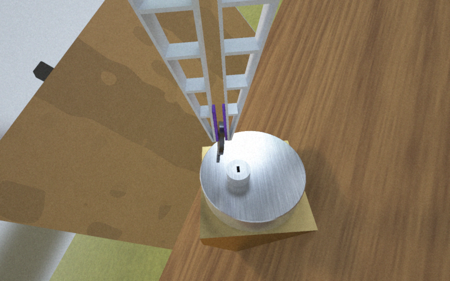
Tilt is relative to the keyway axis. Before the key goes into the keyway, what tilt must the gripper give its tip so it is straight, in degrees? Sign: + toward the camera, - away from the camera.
+5°

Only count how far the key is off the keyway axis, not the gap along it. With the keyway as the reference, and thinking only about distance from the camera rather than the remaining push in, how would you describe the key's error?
Further from the camera than the target

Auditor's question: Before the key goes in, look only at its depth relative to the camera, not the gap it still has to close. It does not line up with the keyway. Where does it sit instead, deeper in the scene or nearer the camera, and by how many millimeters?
Deeper in the scene, 5 mm

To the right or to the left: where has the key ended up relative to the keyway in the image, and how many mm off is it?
To the left, 19 mm

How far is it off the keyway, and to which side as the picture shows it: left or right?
19 mm to the left

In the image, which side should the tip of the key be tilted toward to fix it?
Right

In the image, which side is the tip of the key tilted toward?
Left

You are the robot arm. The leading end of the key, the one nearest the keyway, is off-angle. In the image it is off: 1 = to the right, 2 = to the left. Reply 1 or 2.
2
